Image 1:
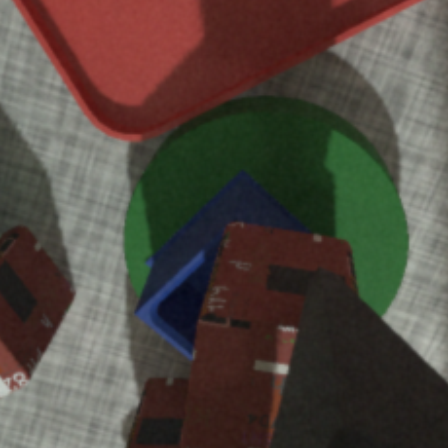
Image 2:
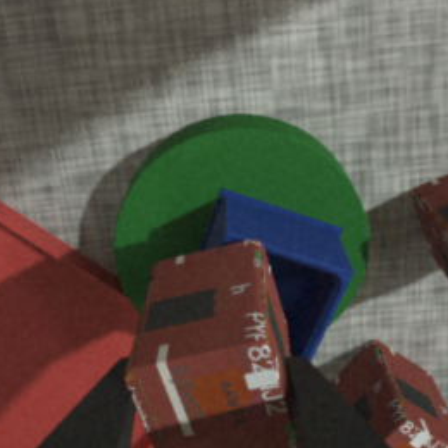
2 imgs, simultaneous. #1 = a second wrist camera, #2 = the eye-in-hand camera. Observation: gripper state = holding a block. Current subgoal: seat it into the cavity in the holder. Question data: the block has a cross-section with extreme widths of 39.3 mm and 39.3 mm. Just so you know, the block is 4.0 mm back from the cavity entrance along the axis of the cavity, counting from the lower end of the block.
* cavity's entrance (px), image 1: (238, 313)
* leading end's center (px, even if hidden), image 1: (279, 287)
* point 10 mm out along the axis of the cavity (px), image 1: (236, 331)
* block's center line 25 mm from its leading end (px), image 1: (276, 330)
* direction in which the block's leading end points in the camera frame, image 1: [0.03, -0.26, 0.97]
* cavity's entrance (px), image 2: (266, 309)
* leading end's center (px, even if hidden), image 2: (220, 297)
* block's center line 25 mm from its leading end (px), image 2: (218, 342)
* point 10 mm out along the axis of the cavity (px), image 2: (268, 325)
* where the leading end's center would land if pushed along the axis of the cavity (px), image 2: (220, 291)
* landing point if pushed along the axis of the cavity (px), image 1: (279, 281)

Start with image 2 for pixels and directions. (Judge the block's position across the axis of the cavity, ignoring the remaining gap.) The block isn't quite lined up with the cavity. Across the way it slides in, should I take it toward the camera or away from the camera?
away

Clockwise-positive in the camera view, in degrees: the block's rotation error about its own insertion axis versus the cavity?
-36°

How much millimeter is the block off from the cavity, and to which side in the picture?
16 mm to the left

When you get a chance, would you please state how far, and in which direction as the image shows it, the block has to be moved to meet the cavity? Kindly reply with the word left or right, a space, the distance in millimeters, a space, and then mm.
right 16 mm

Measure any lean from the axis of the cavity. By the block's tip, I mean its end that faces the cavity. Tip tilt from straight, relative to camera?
2° toward the camera.

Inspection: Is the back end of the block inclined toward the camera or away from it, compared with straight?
The back end is inclined 2° away from the camera.

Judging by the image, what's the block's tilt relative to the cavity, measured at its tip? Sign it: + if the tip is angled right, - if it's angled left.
2°

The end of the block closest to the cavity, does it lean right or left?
It leans right.

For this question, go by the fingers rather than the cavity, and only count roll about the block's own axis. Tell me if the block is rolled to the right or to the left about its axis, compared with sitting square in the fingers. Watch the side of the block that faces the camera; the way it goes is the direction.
left
